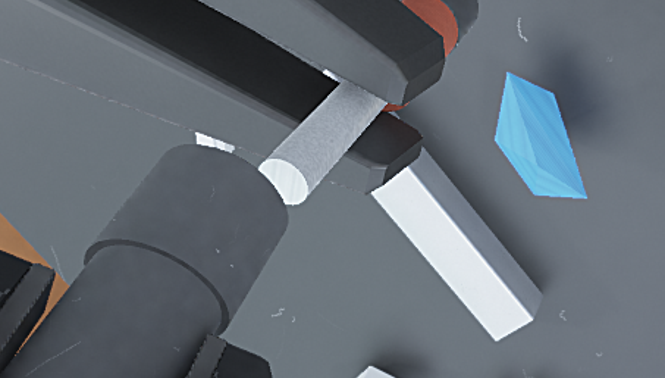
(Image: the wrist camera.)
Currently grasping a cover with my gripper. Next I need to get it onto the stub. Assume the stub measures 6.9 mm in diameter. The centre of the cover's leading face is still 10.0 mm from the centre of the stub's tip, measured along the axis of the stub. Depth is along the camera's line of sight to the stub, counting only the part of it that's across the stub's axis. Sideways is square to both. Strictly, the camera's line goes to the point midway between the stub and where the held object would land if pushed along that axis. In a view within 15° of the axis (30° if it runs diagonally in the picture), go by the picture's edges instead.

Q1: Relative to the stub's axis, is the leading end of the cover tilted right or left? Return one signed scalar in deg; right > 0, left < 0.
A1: -8
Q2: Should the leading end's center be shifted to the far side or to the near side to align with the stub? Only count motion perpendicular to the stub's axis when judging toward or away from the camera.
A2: far side
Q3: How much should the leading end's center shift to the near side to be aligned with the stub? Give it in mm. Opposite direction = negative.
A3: -1.9
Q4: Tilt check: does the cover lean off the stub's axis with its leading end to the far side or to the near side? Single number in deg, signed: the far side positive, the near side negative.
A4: -5
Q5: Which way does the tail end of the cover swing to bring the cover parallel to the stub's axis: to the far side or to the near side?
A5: near side
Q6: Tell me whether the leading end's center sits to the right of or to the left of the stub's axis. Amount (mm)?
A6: 3.9 mm left
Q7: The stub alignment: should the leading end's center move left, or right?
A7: right
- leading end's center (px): [224, 195]
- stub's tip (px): [282, 182]
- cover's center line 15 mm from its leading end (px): [160, 288]
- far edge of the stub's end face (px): [269, 195]
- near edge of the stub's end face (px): [296, 168]
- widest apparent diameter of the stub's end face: 56 px
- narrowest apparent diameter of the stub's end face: 38 px
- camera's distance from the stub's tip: 12.1 cm
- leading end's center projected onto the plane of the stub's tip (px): [266, 153]
